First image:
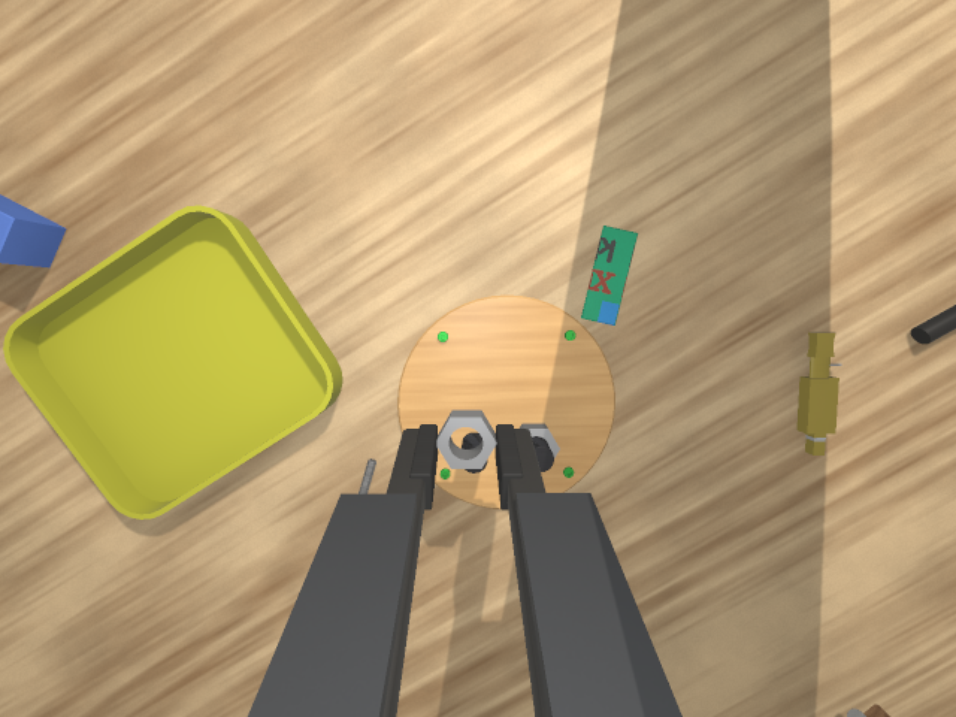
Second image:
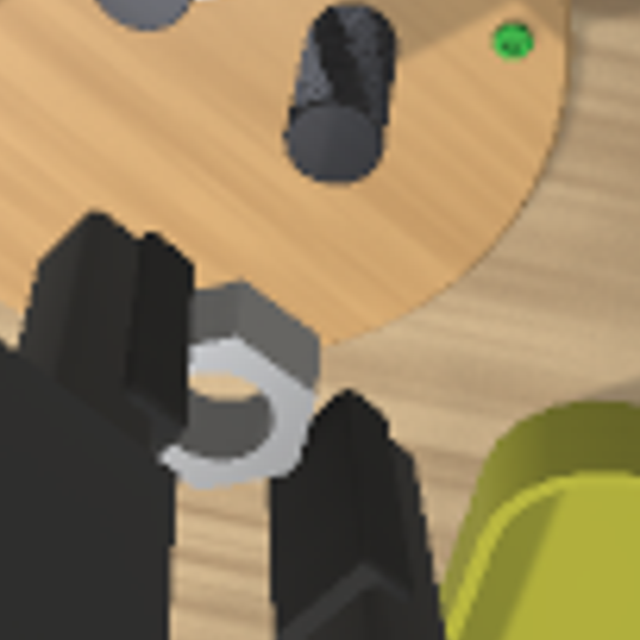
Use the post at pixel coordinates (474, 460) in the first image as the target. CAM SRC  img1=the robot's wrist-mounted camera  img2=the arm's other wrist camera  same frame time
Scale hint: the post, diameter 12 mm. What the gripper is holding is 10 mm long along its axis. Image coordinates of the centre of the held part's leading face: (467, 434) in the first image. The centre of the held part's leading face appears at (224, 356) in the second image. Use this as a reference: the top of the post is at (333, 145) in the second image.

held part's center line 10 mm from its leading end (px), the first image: (466, 443)
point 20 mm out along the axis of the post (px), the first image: (474, 477)
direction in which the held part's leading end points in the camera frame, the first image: [0.03, -0.16, 0.99]
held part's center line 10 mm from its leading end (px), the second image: (216, 415)
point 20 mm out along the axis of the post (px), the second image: (314, 247)
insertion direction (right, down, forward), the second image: [0.14, -0.50, 0.86]
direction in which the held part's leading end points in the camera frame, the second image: [0.08, -0.48, 0.87]
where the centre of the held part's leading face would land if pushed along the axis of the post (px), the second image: (252, 244)
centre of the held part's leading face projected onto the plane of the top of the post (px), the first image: (467, 420)
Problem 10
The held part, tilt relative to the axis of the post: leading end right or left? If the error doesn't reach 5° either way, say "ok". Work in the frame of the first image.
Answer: ok
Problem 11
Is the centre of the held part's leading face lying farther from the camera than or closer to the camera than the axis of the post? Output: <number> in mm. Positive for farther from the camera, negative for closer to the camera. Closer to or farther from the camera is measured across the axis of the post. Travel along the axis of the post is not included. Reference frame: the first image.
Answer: -17.5
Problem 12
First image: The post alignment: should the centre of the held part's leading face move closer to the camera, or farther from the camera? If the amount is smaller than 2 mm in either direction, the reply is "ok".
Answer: farther
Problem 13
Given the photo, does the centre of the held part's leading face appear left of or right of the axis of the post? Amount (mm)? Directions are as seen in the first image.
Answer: 2.9 mm left
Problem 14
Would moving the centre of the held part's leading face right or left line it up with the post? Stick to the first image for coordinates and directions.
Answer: right
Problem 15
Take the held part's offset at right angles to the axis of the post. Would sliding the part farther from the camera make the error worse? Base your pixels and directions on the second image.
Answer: Yes
